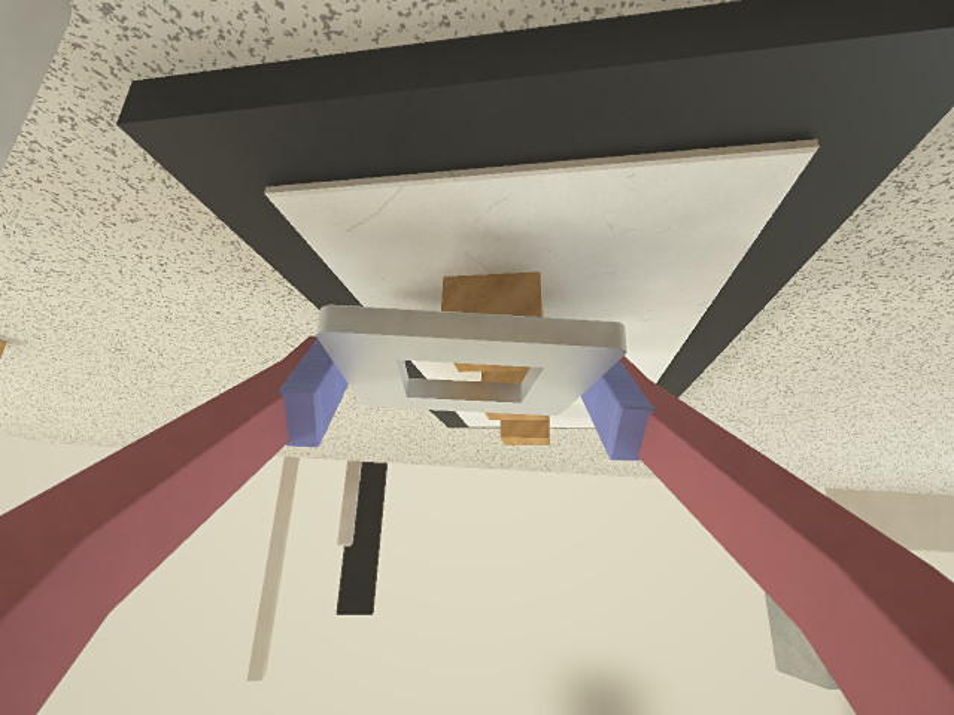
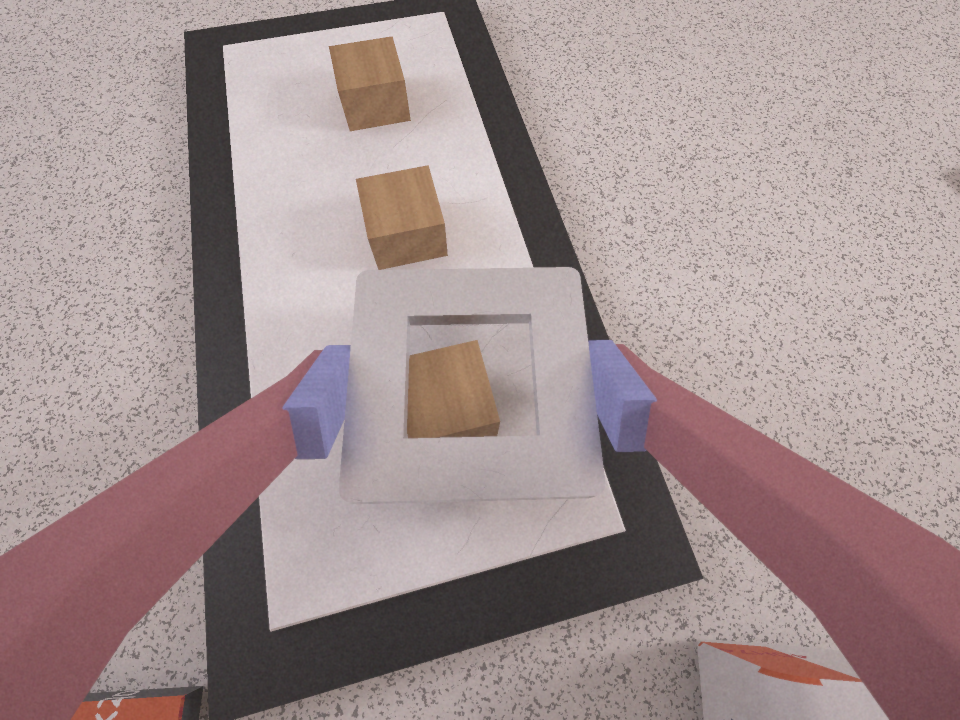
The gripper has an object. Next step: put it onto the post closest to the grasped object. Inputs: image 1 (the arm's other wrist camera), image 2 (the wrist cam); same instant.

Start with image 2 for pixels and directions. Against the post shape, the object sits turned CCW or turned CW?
CW
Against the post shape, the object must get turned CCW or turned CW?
CCW
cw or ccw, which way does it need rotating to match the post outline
ccw
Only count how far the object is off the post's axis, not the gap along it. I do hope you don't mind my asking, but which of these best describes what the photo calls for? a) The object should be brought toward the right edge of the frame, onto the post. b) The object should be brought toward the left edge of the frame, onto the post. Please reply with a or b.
b
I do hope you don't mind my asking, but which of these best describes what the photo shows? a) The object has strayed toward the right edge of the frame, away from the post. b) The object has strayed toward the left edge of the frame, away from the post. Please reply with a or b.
a
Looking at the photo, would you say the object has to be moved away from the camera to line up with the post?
No
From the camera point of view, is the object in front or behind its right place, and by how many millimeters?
Behind, 1.5 mm
